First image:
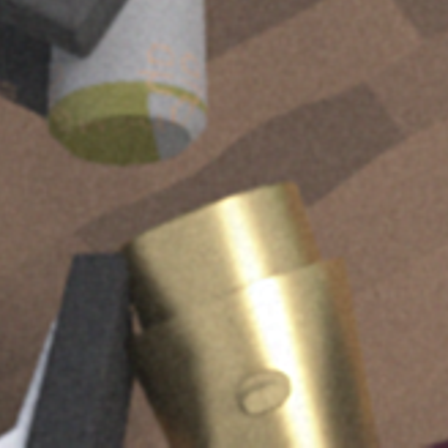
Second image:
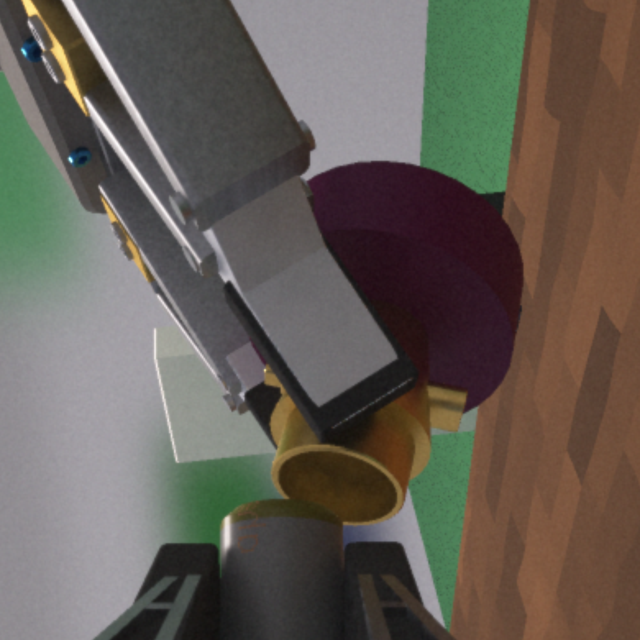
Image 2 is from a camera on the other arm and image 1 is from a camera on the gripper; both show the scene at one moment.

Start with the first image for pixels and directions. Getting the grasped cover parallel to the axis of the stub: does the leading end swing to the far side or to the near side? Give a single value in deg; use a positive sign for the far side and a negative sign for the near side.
13
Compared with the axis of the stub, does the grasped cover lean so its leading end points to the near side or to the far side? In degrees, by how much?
Near side, 13°
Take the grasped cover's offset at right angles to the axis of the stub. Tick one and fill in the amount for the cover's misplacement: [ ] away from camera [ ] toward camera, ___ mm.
Away from camera, 9 mm
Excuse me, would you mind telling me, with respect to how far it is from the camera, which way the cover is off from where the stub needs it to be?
Too far from the camera
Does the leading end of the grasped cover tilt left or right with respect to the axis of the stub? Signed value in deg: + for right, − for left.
-17
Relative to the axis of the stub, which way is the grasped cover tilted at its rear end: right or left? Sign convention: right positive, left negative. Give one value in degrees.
17
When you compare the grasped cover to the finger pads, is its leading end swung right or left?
Left
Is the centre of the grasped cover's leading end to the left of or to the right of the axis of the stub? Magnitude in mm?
Right, 10 mm
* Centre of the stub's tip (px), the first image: (127, 141)
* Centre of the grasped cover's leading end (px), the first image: (207, 216)
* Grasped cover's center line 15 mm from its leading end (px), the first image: (246, 336)
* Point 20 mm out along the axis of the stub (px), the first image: (125, 307)
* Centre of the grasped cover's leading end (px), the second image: (337, 488)
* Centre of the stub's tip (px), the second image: (282, 512)
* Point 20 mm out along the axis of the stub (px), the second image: (281, 397)
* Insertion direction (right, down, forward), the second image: [0.01, 0.97, -0.24]
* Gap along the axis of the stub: 7 mm
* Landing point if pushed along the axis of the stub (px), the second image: (337, 526)
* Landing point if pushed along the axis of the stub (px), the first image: (206, 164)
